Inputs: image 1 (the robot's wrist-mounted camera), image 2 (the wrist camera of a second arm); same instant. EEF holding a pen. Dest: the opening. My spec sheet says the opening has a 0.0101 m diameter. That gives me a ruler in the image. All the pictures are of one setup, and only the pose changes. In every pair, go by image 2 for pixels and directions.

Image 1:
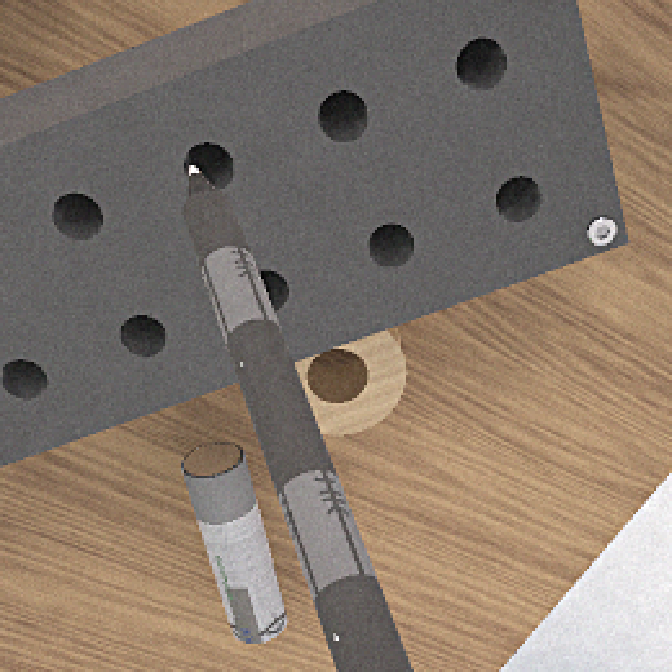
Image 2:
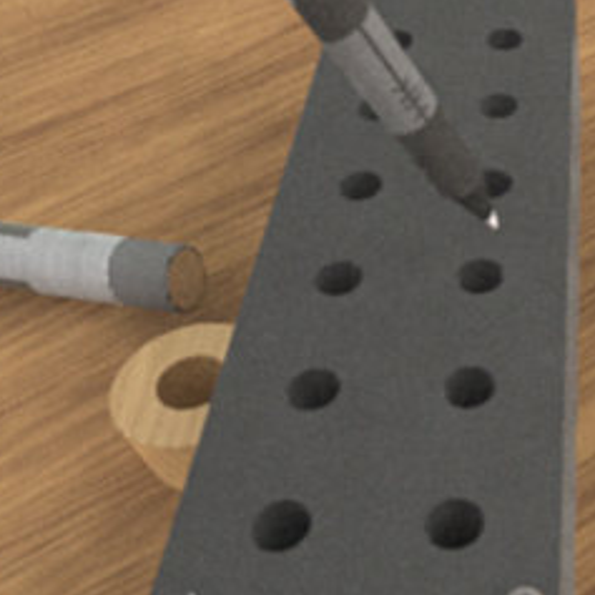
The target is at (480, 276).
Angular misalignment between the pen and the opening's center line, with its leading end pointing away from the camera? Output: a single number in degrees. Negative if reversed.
3

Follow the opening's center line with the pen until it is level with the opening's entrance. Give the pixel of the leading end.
(502, 272)

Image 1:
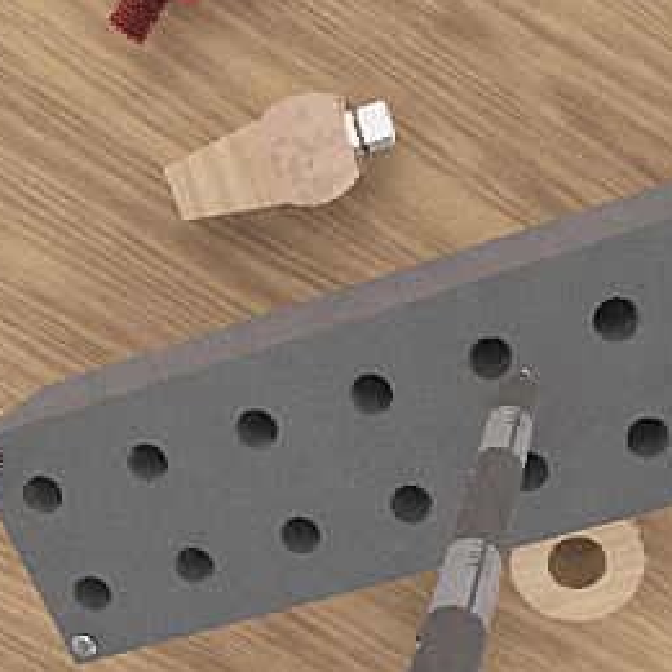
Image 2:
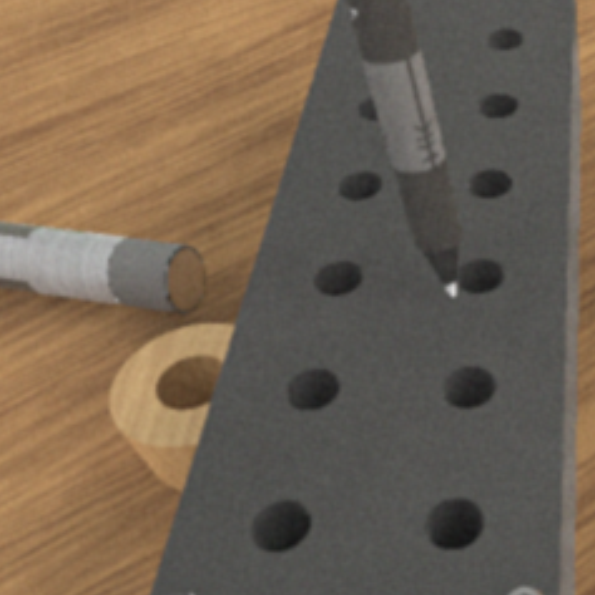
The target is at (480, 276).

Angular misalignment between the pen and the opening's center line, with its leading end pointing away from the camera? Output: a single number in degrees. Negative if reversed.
-9

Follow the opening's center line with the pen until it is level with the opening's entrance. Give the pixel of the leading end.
(453, 298)

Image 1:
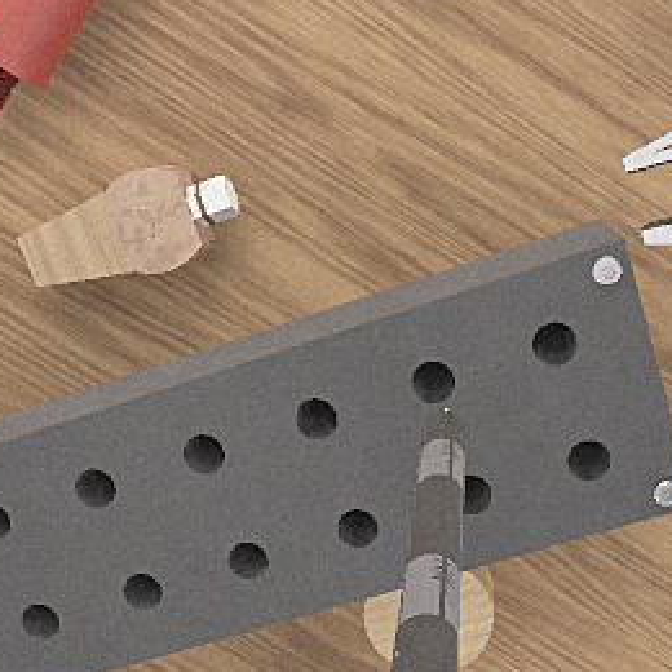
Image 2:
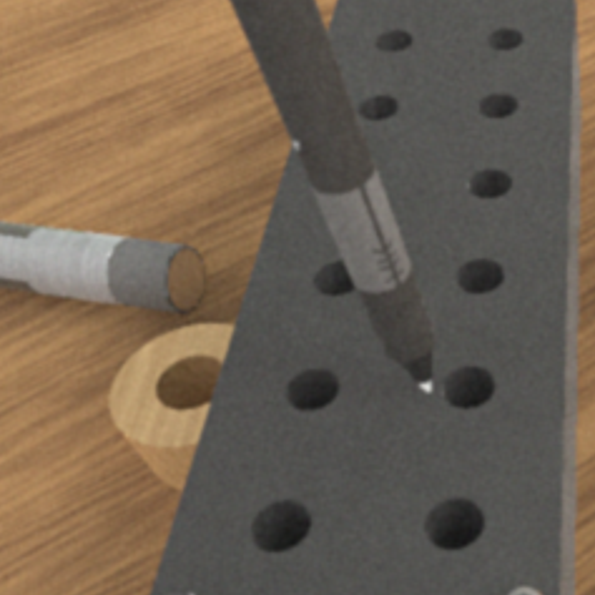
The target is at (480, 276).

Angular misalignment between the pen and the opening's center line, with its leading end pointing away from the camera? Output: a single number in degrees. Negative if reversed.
-2

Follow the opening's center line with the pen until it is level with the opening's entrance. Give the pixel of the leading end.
(428, 390)

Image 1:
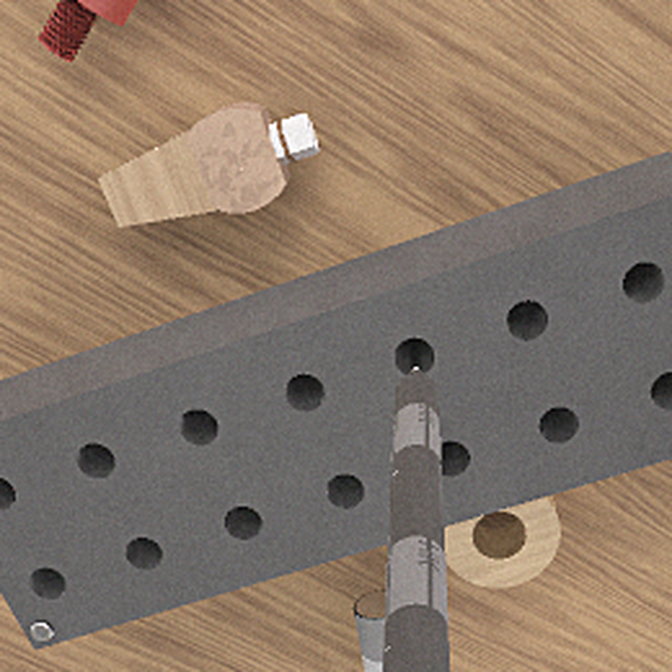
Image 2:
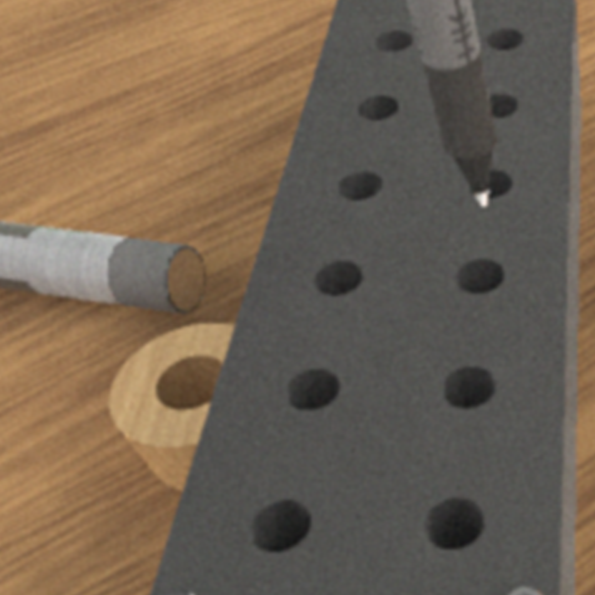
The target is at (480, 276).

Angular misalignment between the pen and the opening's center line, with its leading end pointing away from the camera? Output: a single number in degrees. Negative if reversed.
-2

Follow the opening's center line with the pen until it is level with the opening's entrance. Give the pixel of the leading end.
(496, 281)
